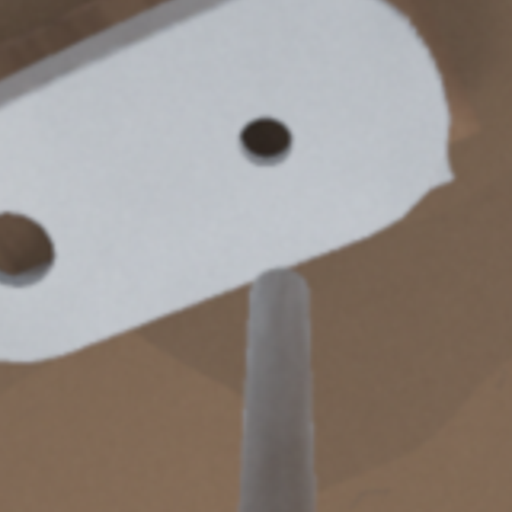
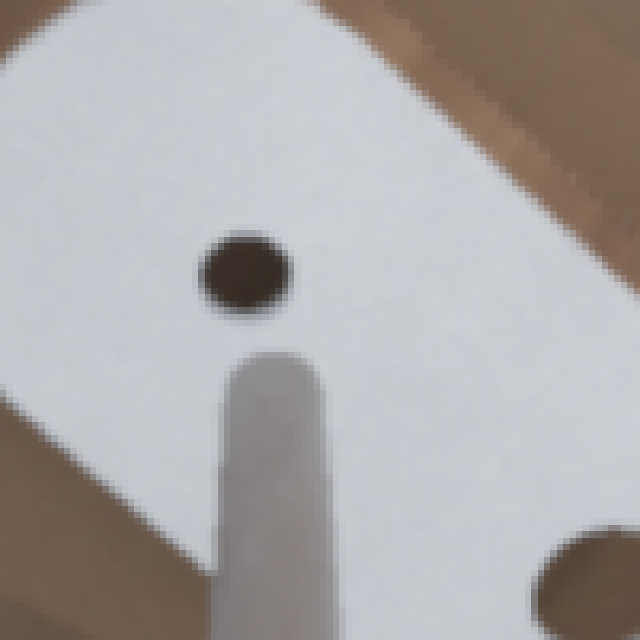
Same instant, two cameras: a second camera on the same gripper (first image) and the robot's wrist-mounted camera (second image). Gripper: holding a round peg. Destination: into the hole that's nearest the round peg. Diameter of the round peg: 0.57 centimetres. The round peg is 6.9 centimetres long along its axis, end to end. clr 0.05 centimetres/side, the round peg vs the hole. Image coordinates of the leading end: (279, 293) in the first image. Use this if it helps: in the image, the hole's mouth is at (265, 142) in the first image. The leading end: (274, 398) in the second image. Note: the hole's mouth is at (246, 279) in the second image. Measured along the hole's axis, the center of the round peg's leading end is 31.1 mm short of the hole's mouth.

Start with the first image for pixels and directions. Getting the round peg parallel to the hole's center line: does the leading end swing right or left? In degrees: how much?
Right, 1 deg

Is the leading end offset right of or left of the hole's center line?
Right

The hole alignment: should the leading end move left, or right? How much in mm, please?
Left, 2.4 mm

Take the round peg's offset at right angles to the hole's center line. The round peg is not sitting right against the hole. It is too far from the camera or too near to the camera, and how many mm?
Too far from the camera, by 1.5 mm.

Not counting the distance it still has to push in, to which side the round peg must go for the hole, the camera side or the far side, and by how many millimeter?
To the camera side, 1.5 mm.

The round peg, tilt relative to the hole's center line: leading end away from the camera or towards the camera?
Away

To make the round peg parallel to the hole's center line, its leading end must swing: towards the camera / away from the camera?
Towards

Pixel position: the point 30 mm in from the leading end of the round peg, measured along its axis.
(277, 496)

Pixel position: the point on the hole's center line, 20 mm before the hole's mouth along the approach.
(259, 223)

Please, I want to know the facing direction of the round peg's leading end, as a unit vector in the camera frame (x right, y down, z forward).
[-0.01, -0.52, 0.85]

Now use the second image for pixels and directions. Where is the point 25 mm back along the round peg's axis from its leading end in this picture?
(275, 589)

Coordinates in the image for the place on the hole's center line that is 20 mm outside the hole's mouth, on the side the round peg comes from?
(255, 377)

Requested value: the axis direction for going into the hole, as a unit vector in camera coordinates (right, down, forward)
[0.02, -0.12, 0.99]

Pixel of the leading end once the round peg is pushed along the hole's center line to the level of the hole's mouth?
(255, 241)

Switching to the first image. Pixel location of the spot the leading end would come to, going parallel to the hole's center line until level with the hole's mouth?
(284, 154)

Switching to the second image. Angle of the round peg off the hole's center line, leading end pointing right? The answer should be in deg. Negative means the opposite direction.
2
